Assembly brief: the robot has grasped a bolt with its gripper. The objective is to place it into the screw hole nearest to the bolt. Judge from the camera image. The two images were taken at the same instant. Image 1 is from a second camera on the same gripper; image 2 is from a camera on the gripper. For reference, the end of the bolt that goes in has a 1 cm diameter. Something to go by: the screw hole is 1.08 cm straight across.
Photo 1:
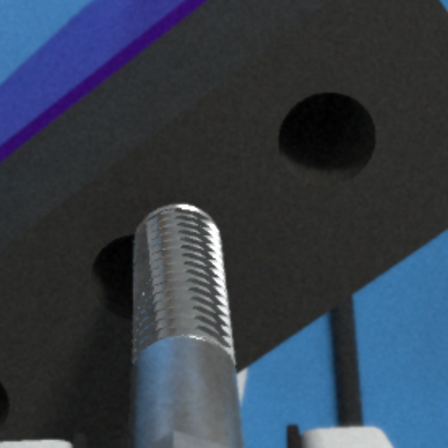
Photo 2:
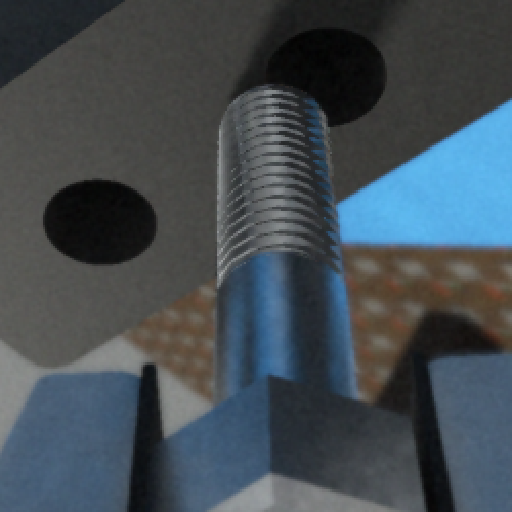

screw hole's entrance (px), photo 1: [137, 277]
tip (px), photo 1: [177, 240]
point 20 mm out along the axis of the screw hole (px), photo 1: [132, 362]
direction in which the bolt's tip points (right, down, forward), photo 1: [-0.02, -0.45, 0.89]
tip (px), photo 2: [273, 128]
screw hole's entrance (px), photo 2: [326, 78]
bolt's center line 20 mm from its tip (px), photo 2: [279, 259]
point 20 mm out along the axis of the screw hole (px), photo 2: [342, 229]
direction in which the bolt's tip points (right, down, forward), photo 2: [-0.02, -0.45, 0.89]
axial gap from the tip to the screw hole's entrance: 0.7 mm
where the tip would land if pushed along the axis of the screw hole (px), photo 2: [273, 124]
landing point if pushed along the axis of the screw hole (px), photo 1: [177, 237]

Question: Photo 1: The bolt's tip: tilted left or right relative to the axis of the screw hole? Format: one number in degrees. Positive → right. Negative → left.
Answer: -1

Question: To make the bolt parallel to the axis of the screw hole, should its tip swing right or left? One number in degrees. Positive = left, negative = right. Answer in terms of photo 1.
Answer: -1

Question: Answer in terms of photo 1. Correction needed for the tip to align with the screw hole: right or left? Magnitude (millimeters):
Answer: 4.5 mm left

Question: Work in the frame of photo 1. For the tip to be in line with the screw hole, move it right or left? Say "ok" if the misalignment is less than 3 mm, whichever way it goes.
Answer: left

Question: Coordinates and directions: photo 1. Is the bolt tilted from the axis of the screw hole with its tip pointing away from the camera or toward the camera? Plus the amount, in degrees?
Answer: 7° toward

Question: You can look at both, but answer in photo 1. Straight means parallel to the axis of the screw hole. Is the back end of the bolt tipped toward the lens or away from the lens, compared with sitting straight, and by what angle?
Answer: Away from the lens, 7°

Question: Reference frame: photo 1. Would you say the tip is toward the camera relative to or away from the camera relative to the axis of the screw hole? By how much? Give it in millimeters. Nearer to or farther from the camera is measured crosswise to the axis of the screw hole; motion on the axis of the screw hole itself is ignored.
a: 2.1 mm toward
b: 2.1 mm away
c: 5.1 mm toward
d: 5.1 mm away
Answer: c

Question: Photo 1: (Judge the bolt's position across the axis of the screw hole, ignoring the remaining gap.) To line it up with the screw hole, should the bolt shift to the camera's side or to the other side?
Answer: the other side

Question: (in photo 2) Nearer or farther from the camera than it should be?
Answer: farther

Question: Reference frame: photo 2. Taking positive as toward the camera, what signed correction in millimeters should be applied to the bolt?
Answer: +4.6 mm

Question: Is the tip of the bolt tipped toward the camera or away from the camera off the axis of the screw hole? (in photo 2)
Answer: away
